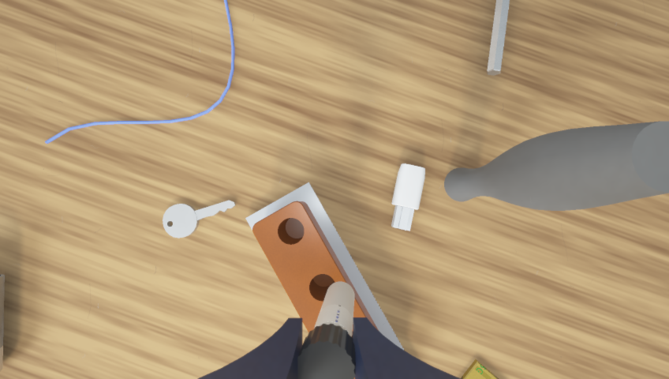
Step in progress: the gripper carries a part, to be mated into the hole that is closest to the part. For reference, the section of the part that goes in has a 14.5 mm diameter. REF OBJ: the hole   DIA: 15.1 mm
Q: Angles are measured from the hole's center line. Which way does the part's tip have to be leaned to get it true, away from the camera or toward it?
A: Away

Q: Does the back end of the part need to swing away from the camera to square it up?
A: No

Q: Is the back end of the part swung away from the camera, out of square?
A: Yes

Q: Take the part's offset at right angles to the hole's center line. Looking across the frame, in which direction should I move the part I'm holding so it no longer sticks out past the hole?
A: To the left.

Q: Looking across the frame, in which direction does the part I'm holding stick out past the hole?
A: To the right.

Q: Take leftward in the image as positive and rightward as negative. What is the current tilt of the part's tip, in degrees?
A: -6°

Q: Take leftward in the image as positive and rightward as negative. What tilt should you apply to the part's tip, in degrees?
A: 6°
